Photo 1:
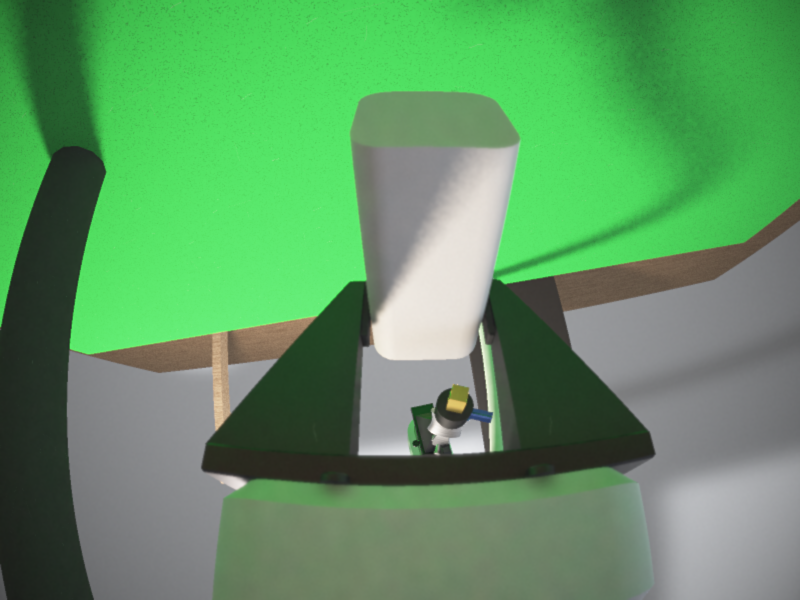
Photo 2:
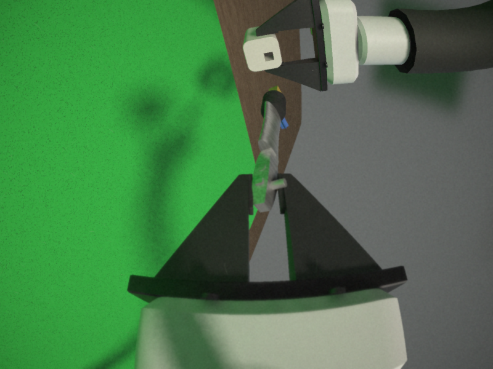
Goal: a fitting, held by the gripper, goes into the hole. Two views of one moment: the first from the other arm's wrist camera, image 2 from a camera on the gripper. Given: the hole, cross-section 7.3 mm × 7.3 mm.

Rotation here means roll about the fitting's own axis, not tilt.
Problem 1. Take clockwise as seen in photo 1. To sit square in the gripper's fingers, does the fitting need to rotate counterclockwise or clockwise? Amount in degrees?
Counterclockwise, 28.0°

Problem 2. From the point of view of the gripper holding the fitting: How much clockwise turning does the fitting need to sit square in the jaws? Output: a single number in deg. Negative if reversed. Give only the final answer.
28.0

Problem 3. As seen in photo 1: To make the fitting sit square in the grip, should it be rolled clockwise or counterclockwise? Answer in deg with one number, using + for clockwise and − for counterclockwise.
-28.0

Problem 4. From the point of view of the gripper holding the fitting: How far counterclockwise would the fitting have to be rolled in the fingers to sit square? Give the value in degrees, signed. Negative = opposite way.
-28.0
